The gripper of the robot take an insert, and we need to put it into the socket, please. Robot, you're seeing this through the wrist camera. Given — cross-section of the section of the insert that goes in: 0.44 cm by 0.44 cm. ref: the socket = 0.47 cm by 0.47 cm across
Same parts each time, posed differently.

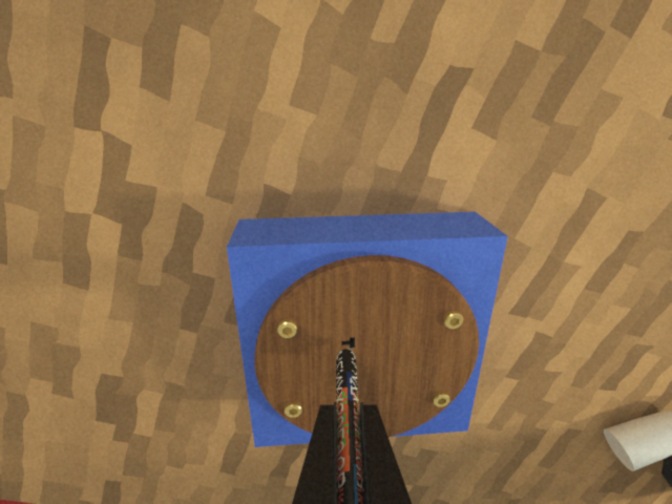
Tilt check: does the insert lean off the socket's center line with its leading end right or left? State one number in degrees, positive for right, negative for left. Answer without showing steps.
6
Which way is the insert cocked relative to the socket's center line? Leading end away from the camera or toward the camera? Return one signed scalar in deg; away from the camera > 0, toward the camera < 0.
-6
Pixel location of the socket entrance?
x=348, y=342

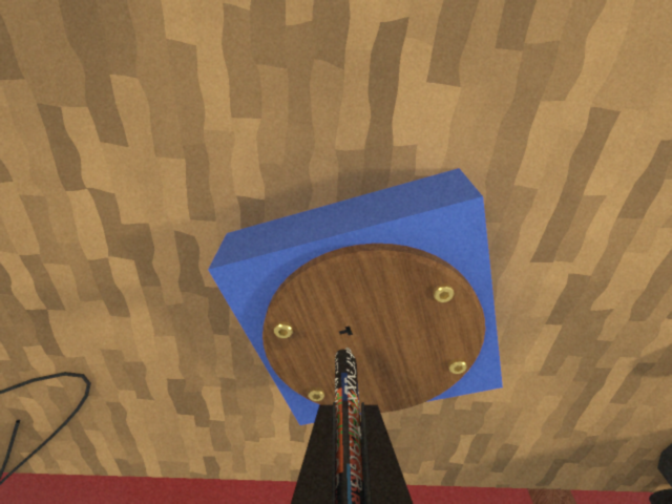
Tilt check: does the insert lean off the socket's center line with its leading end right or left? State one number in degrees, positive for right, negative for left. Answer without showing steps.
0
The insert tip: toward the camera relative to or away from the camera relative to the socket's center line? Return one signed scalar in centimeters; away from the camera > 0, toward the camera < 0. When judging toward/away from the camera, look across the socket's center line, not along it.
0.00
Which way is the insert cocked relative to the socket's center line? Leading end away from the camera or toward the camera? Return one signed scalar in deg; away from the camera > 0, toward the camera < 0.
0
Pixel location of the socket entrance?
x=345, y=331

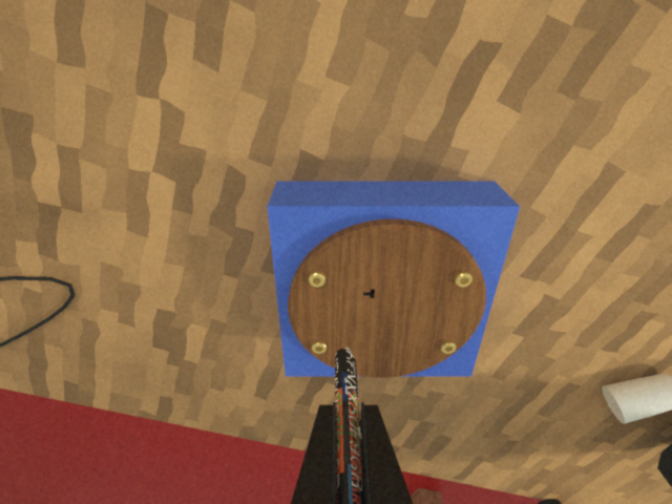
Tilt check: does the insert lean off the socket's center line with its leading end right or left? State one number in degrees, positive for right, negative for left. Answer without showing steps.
0
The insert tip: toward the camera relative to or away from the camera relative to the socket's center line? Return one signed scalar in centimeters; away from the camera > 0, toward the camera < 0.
0.08
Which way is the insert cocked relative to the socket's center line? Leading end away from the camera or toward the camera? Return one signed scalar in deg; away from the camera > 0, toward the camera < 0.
-1
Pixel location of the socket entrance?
x=368, y=293

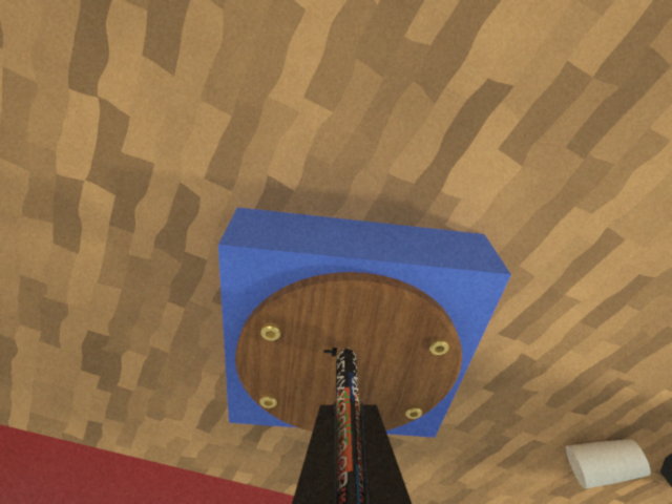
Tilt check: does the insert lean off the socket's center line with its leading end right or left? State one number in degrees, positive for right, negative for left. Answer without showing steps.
0
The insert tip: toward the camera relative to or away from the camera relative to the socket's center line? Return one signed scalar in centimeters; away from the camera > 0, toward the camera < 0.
-0.27
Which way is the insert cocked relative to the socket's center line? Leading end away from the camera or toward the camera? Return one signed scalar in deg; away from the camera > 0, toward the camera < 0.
1
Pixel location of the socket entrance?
x=330, y=351

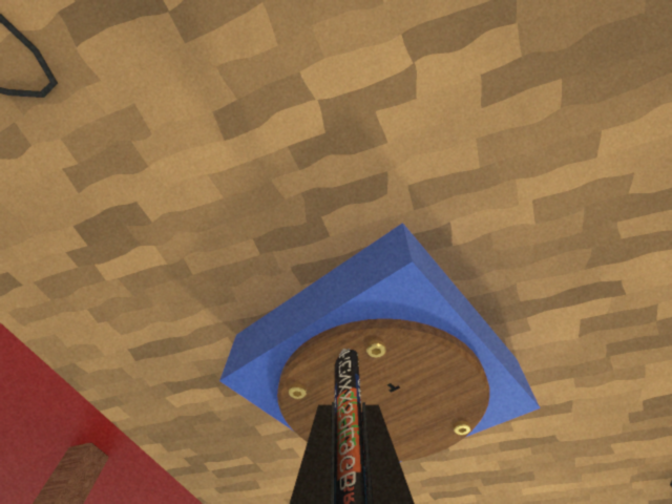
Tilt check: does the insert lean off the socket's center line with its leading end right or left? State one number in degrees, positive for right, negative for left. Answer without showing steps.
-2
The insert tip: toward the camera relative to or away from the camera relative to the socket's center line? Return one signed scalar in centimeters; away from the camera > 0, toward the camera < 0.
-2.29
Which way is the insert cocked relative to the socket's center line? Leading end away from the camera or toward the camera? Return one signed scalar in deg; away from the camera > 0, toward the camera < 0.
0
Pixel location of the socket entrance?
x=392, y=387

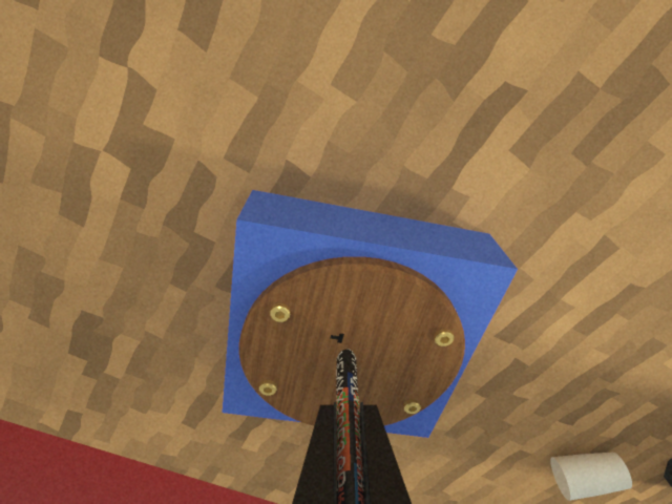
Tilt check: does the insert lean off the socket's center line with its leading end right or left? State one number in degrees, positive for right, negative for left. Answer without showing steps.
0
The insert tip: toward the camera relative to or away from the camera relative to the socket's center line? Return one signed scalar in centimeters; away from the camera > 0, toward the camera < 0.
0.19
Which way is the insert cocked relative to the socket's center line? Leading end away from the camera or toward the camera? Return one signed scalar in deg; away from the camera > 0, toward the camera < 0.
-1
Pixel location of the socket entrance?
x=336, y=337

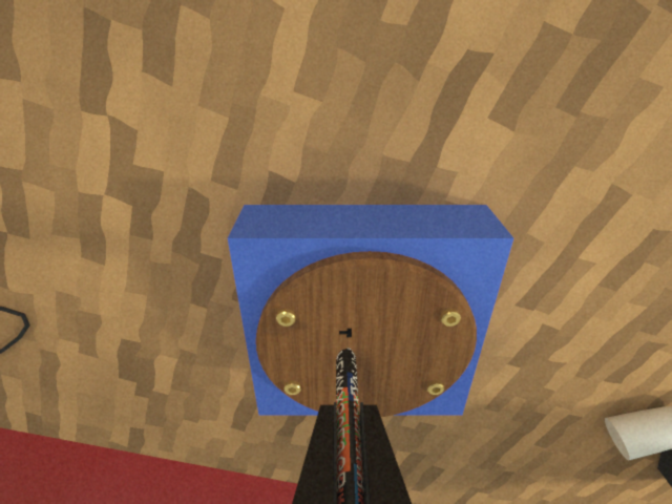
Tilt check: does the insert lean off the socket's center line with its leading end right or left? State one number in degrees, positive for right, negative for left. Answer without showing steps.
0
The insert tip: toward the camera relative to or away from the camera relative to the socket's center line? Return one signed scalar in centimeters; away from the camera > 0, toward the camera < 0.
0.00
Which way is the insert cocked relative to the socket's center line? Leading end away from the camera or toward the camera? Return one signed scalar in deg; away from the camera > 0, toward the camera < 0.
0
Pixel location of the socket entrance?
x=345, y=332

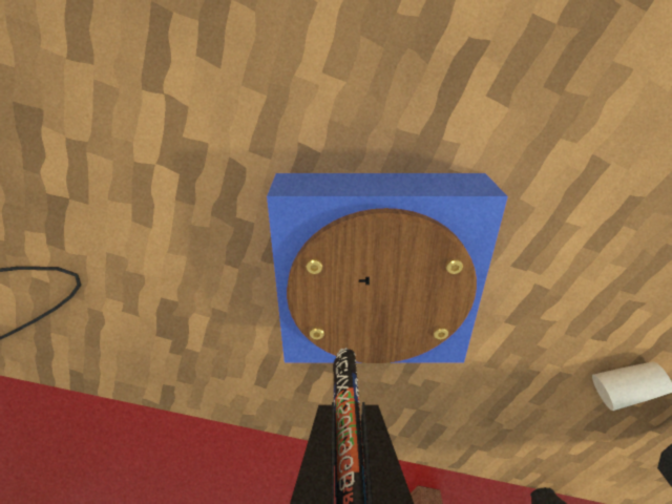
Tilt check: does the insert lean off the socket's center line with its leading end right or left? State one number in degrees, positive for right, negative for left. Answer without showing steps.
-1
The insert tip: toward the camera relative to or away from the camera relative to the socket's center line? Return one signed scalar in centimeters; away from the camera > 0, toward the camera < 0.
0.16
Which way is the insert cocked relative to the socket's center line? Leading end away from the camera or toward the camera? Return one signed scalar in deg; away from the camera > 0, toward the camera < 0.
0
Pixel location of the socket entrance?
x=364, y=280
